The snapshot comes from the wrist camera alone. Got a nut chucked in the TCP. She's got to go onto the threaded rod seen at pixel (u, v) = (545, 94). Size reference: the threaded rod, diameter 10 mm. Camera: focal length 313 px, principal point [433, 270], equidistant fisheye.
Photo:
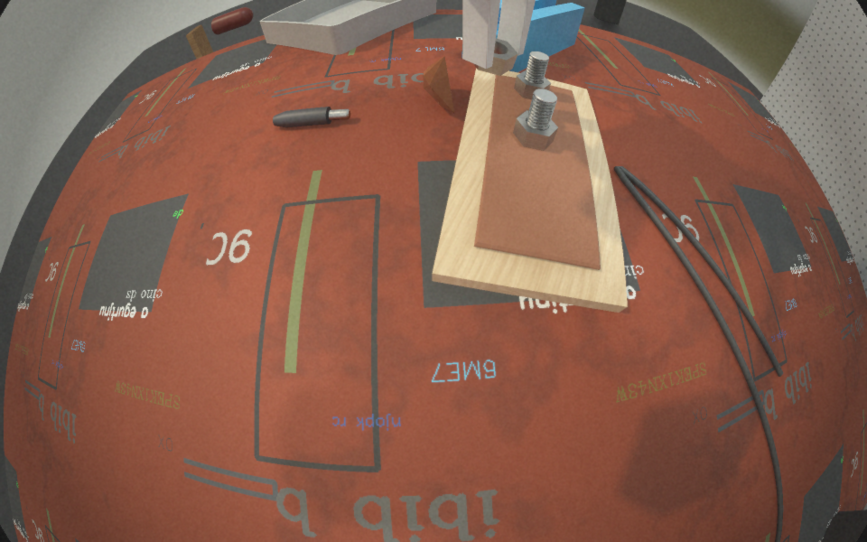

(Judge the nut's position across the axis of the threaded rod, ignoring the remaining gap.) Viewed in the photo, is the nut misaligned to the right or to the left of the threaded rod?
Left

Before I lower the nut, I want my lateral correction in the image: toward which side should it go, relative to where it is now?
The right.

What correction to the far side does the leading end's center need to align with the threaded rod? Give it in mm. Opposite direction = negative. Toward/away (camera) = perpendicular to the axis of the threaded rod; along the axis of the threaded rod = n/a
-9.4

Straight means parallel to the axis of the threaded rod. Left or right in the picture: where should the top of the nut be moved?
Left

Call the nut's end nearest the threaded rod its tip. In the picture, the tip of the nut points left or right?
left

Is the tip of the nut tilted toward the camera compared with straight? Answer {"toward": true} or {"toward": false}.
{"toward": false}

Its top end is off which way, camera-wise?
Toward the camera.

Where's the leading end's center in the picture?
[490, 63]

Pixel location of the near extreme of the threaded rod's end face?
[545, 100]

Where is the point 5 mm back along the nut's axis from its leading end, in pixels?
[493, 53]

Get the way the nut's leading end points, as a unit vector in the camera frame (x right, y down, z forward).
[-0.11, 0.29, 0.95]

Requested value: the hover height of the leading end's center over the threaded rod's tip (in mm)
3.9

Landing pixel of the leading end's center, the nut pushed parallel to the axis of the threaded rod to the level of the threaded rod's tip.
[489, 71]

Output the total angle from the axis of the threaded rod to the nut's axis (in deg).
11
